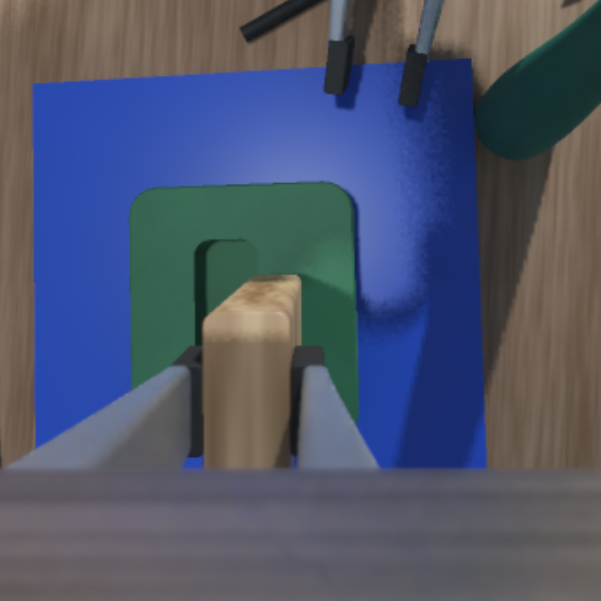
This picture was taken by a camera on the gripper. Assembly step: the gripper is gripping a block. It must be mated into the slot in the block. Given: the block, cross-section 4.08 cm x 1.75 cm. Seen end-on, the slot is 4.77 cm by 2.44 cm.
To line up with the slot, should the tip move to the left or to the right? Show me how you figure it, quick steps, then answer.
Tip at x=275, y=334, slot at x=226, y=303
Gap along the axis ≈ 15.3 mm
Pushed straight in, it lands at x=282, y=327
Its miss has a component of 55.9 px to the right
Scale that way ≈ 2.67 px/mm
Offset = 55.9 / 2.67 = 20.9 mm
Final answer: Left

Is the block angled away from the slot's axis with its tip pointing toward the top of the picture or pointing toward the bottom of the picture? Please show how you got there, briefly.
Tip at x=275, y=334
50 mm back along its center line: x=259, y=376
If it were straight, that would be at x=241, y=367
The difference has a component of 8.7 px toward the bottom of the picture
At about 4.06 px/mm, that's 8.7 / 4.06 = 2.1 mm
Its tail end leans asin(2.1 / 50) = 2° that way, so its tip points toward the top of the picture
Final answer: Up

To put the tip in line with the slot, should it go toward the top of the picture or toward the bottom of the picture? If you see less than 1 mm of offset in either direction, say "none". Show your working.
Tip at x=275, y=334, slot at x=226, y=303
Gap along the axis ≈ 15.3 mm
Pushed straight in, it lands at x=282, y=327
Its miss has a component of 23.4 px toward the bottom of the picture
Scale that way ≈ 2.73 px/mm
Offset = 23.4 / 2.73 = 8.6 mm
Final answer: Up

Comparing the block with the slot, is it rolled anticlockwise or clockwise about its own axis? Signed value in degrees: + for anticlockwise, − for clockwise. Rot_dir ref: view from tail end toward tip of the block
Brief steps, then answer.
Across its tip, its midline runs from x=249, y=334 to x=301, y=334
Matched to the slot, that would run from x=249, y=335 to x=301, y=333
So it's rolled about 2° clockwise
Final answer: -2

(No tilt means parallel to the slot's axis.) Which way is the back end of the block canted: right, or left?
It's canted right.

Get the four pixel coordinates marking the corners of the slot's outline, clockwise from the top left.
x=193, y=240, x=257, y=238, x=260, y=368, x=195, y=368

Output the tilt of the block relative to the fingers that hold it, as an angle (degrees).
1 degree

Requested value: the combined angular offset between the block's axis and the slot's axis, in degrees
6 degrees
